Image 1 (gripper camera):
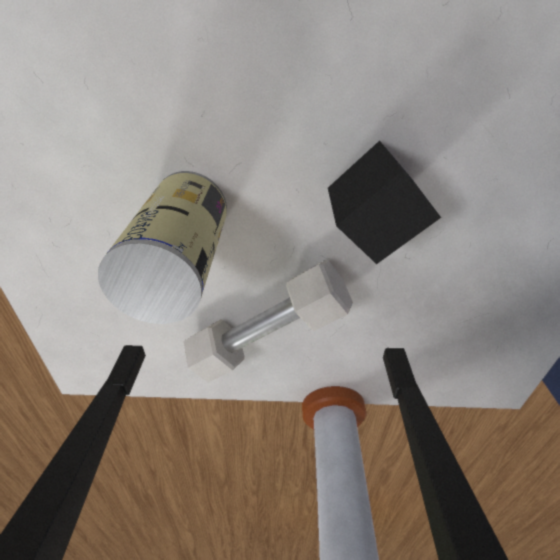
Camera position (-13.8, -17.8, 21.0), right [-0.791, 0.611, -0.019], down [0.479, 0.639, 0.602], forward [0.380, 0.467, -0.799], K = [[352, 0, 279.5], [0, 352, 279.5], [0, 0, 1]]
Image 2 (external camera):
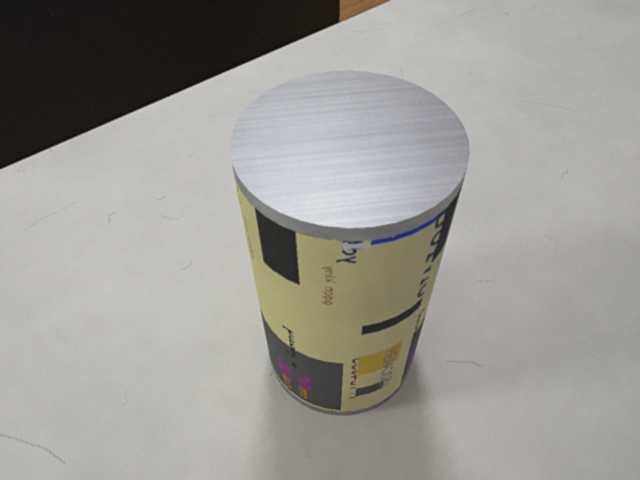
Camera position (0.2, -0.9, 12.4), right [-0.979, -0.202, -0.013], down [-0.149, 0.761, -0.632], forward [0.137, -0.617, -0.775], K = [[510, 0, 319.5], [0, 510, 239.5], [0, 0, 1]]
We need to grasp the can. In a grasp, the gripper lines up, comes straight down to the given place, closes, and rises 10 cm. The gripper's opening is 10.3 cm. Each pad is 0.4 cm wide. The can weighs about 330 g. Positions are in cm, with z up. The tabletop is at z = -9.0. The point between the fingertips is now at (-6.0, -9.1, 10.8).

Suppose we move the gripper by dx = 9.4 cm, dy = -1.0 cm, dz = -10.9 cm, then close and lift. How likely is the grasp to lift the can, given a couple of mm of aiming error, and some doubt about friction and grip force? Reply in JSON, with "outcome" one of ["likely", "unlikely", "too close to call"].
{"outcome": "too close to call"}

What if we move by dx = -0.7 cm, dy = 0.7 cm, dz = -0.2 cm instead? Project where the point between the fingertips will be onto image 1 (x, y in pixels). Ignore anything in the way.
(286, 349)

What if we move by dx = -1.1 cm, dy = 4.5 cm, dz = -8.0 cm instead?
(326, 290)
